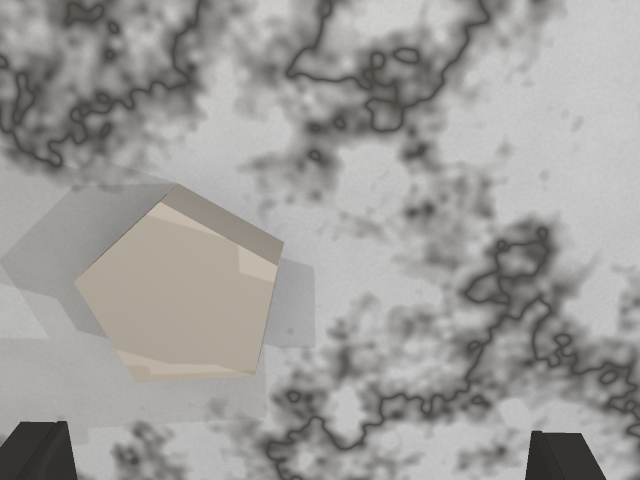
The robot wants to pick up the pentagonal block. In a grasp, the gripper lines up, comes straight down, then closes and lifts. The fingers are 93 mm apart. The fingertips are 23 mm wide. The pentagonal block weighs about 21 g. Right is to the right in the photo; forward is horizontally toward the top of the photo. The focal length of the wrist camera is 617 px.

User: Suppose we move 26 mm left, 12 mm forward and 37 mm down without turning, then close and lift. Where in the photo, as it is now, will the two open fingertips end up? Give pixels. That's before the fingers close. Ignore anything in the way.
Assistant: (27, 326) and (386, 331)

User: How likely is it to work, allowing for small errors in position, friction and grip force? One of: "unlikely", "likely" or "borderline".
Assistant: likely
